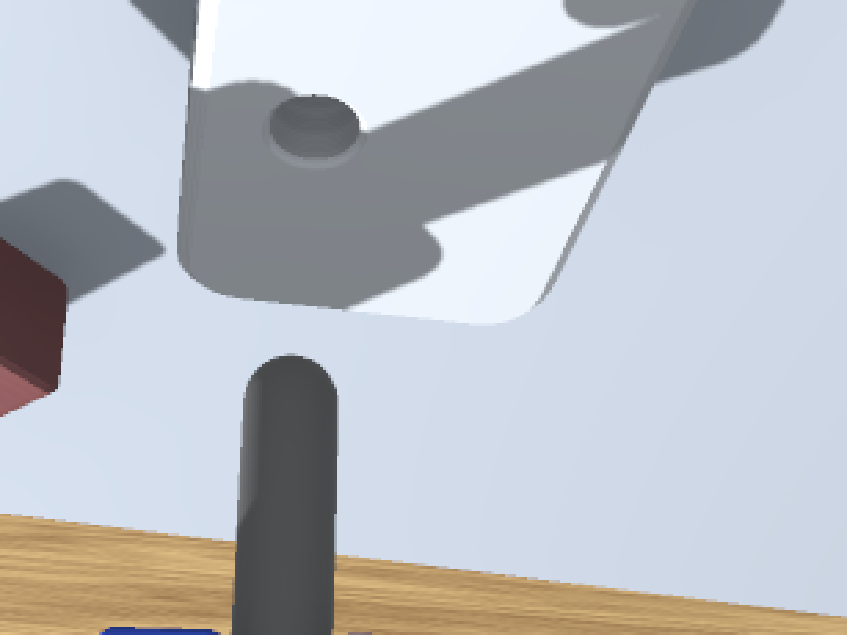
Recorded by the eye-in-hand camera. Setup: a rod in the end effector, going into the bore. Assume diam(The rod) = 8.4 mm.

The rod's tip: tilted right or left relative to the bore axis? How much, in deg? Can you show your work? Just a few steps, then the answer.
Tip at (292, 363)
20 mm back along its center line: (284, 567)
If it were straight, that would be at (284, 567)
The difference has a component of 0.1 px left
At about 12.0 px/mm, that's 0.1 / 12.0 = 0.0 mm
Its back end leans asin(0.0 / 20) = 0° that way
So: 0°

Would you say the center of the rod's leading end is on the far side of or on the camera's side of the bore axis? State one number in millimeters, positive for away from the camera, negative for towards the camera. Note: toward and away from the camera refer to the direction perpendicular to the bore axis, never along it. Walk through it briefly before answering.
Tip at (292, 363), bore at (314, 133)
Gap along the axis ≈ 29.0 mm
Pushed straight in, it lands at (301, 107)
Its miss has a component of 26.0 px towards the camera
Scale that way ≈ 7.46 px/mm
Offset = 26.0 / 7.46 = 3.5 mm
So: -3.5

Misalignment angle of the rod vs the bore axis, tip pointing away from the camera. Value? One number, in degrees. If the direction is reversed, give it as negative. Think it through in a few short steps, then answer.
Tip at (292, 363)
20 mm back along its center line: (284, 567)
If it were straight, that would be at (284, 567)
The difference has a component of 0.0 px away from the camera
At about 5.21 px/mm, that's 0.0 / 5.21 = 0.0 mm
Its back end leans asin(0.0 / 20) = 0° that way
So: 0

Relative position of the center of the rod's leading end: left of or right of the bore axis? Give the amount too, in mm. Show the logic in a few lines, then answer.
Tip at (292, 363), bore at (314, 133)
Gap along the axis ≈ 29.0 mm
Pushed straight in, it lands at (301, 107)
Its miss has a component of 13.6 px left
Scale that way ≈ 10.28 px/mm
Offset = 13.6 / 10.28 = 1.3 mm
So: left, 1.3 mm
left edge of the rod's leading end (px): (270, 362)
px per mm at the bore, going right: 10.2
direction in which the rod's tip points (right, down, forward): [0.04, -0.93, 0.37]
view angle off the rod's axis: 56°
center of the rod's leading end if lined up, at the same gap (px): (306, 385)
